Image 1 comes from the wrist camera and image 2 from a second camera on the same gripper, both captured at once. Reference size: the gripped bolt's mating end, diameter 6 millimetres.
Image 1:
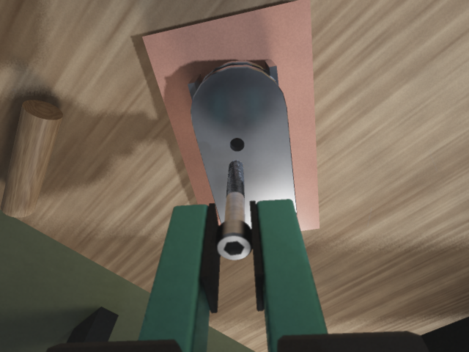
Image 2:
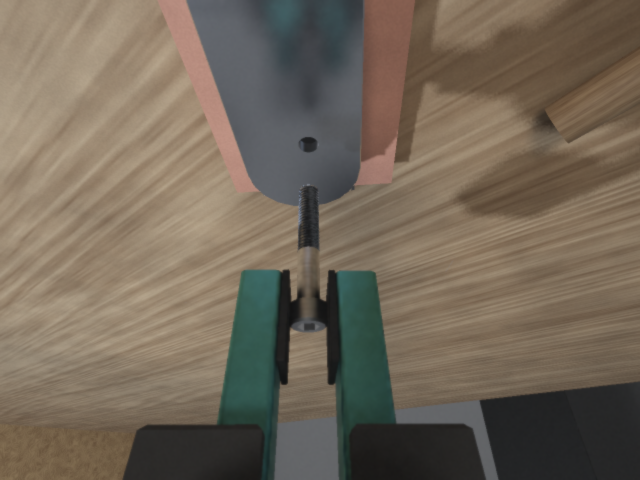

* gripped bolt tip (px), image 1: [236, 166]
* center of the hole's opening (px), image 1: [237, 144]
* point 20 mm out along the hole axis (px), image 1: [236, 165]
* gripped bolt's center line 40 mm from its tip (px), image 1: [234, 241]
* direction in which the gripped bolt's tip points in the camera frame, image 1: [0.02, -0.51, 0.86]
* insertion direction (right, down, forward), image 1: [0.01, -0.51, 0.86]
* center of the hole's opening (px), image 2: [308, 144]
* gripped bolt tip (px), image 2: [308, 190]
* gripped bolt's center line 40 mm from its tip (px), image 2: [308, 317]
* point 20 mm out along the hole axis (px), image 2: [307, 189]
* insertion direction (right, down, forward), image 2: [-0.01, -0.83, 0.55]
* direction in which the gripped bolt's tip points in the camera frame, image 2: [-0.02, -0.83, 0.55]
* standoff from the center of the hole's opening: 20 mm
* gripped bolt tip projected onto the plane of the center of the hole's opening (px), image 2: [309, 144]
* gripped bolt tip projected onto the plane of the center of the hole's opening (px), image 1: [236, 145]
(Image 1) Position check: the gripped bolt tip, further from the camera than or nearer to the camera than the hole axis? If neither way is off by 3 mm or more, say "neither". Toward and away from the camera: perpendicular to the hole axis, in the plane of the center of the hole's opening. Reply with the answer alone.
neither
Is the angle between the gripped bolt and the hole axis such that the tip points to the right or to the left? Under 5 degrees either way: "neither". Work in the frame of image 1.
neither
